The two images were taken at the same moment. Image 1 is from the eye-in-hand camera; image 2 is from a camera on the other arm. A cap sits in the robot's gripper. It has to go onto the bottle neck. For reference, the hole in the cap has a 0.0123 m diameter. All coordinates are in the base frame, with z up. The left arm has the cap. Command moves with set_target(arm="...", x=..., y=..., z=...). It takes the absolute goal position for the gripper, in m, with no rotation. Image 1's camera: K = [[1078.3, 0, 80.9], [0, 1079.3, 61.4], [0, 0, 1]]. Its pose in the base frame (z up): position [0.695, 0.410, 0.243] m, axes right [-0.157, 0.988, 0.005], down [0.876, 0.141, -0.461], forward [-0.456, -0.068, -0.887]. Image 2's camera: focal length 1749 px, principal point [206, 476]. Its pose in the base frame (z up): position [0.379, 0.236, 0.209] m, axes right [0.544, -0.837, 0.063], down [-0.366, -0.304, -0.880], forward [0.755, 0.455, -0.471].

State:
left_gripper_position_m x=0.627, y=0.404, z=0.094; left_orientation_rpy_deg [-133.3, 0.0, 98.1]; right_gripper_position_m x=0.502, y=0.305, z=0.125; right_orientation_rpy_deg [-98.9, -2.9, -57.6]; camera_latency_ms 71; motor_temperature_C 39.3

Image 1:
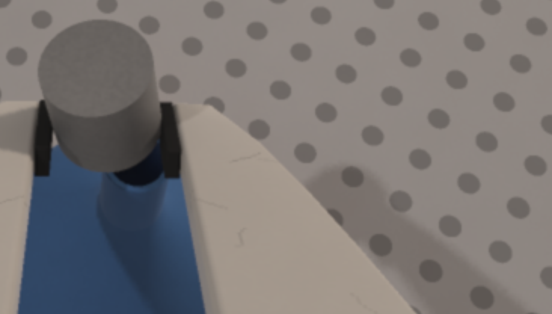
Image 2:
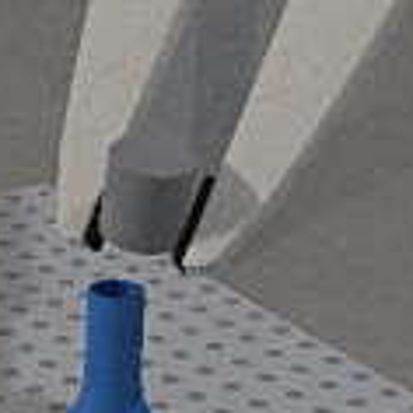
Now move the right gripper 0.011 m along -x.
set_target(arm="right", x=0.491, y=0.305, z=0.125)
